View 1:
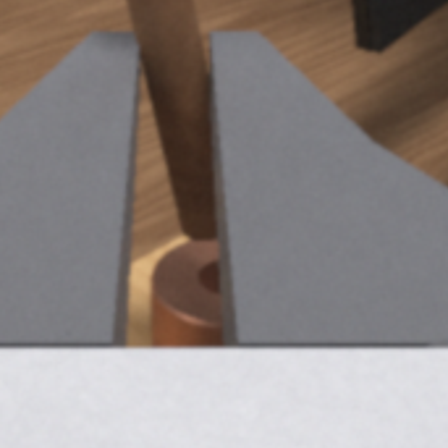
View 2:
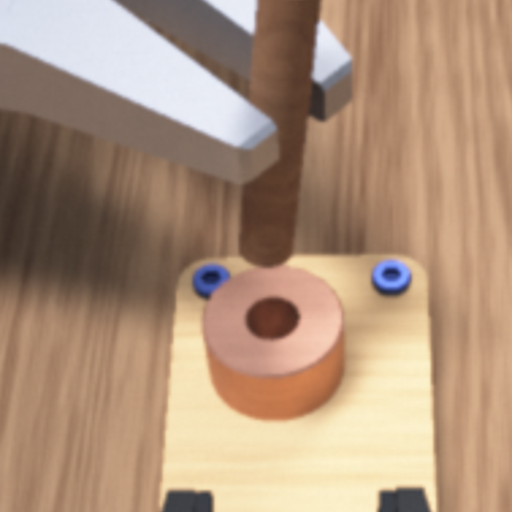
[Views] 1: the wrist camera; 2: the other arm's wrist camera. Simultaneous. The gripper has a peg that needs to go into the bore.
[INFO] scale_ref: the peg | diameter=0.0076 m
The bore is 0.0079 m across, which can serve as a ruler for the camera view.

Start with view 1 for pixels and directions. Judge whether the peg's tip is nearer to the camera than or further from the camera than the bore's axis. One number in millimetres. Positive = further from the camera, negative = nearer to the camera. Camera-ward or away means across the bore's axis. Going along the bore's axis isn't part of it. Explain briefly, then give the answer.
View 1: tip at [210, 223], bore at [227, 276]
View 2: tip at [265, 249], bore at [272, 318]
Let g be the gap along the axis, d the offset away from view 1's camera, and s the offset to the right in view 1
s ≈ -2.3 mm
In view 1 it looks 6.5 mm out along the axis: 0.81 g + 0.59 d + 0.01 s = 6.5
In view 2 it looks 9.4 mm out along the axis: 0.62 g - 0.61 d - 0.49 s = 9.4
Solving: g = 10.3 mm, d = -3.1 mm
Final answer: -3.1

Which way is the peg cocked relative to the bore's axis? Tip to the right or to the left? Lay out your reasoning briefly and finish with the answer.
Tip at [210, 223]
30 mm back along its center line: [162, 10]
If it were straight, that would be at [213, 4]
The difference has a component of 51.6 px to the left
At about 8.66 px/mm, that's 51.6 / 8.66 = 6.0 mm
Its top leans asin(6.0 / 30) = 12° that way, so its tip points to the right
Final answer: Right

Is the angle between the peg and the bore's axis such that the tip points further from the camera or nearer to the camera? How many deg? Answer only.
Further, 1°

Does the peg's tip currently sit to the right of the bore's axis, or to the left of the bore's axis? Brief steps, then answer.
Tip at [210, 223], bore at [227, 276]
Gap along the axis ≈ 10.3 mm
Pushed straight in, it lands at [209, 290]
Its miss has a component of 17.7 px to the left
Scale that way ≈ 7.6 px/mm
Offset = 17.7 / 7.6 = 2.3 mm
Final answer: Left
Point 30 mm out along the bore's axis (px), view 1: [232, 74]
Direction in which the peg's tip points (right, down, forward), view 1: [0.20, 0.89, 0.42]
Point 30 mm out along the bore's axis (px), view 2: [257, 165]
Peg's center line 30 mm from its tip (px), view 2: [283, 56]
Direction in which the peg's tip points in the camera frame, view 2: [-0.08, 0.63, 0.78]
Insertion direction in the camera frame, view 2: [0.06, 0.51, 0.86]
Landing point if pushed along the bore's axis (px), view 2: [270, 297]
